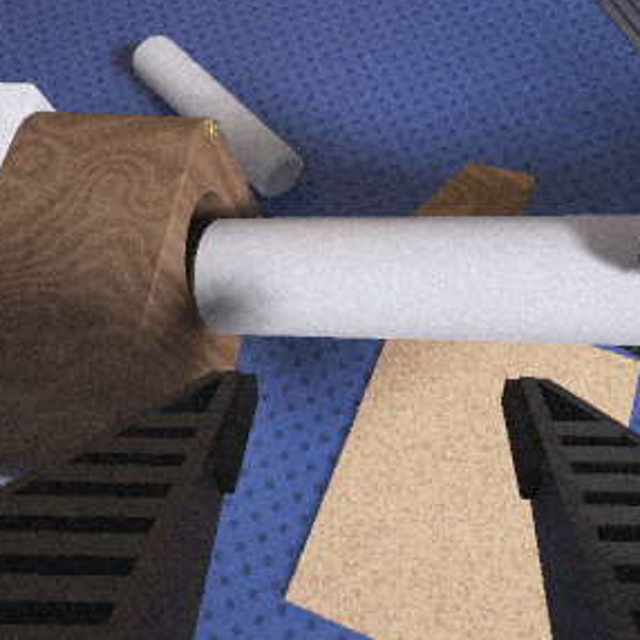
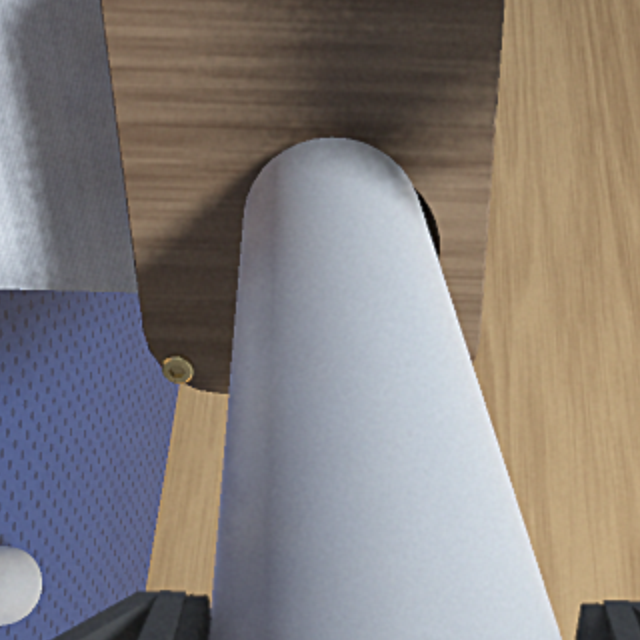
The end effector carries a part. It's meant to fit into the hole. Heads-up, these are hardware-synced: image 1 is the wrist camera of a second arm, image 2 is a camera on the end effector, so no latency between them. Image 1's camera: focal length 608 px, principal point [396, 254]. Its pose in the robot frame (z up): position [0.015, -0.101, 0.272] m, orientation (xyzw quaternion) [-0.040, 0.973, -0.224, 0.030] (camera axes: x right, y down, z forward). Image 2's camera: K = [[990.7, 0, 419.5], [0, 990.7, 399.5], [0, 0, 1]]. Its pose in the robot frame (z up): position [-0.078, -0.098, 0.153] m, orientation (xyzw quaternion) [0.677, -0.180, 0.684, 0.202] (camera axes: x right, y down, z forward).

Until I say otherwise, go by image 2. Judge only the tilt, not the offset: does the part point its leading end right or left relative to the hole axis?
left
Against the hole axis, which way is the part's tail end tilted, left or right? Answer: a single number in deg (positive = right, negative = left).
7
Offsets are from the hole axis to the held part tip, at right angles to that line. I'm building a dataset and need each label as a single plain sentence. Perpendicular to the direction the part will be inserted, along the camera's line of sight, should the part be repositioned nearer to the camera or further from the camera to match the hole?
It should be repositioned further from the camera.
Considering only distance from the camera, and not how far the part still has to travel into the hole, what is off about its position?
It is too close to the camera
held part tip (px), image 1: [215, 275]
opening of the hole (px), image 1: [209, 250]
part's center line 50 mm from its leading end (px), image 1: [424, 278]
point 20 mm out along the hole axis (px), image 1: [292, 255]
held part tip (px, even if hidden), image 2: [332, 220]
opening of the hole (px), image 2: [352, 246]
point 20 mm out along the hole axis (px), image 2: [344, 302]
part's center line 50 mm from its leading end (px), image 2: [352, 384]
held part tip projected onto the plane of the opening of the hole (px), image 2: [333, 216]
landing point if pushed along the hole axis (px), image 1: [209, 275]
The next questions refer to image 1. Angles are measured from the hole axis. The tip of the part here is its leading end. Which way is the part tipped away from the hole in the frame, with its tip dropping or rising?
dropping
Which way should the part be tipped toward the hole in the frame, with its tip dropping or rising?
rising
